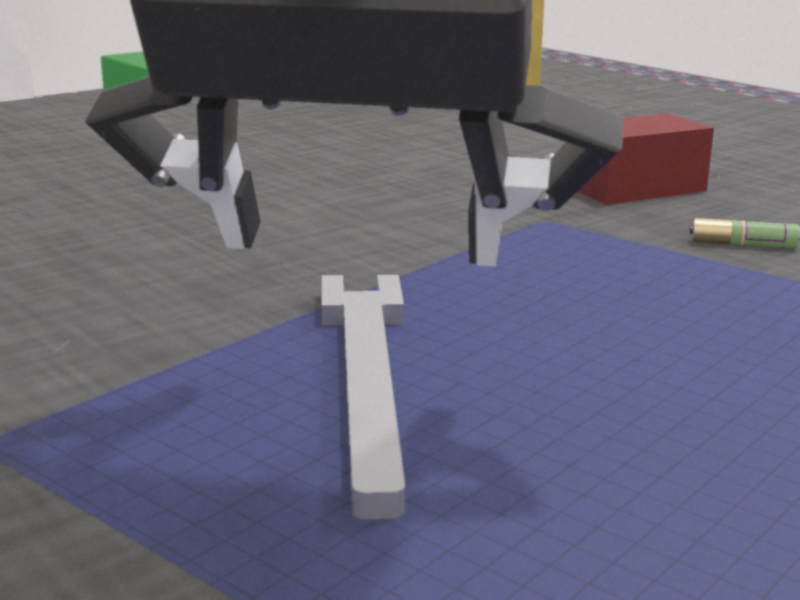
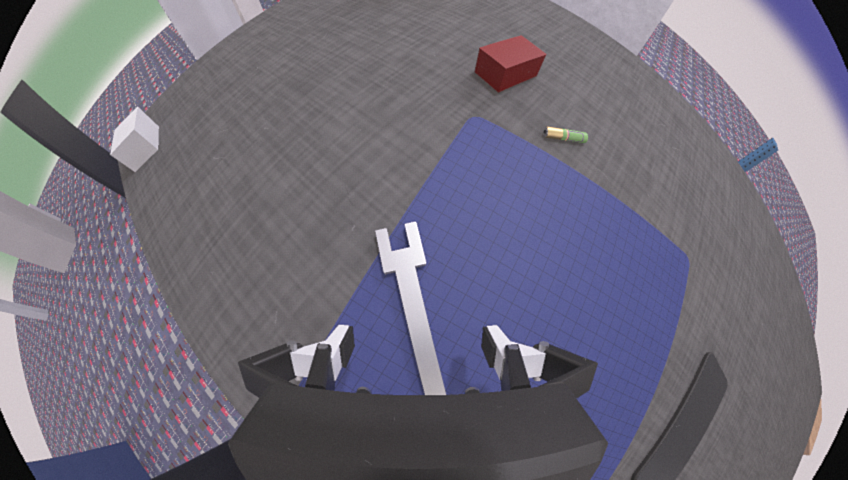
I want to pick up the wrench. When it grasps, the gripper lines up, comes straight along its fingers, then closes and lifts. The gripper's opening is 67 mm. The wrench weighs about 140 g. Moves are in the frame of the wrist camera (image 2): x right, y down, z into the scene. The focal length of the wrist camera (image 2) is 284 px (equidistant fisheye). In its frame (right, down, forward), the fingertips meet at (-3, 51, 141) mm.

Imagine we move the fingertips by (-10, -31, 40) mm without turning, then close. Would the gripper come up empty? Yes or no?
Yes

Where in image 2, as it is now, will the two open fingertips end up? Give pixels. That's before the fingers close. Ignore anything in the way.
(353, 269) and (456, 270)
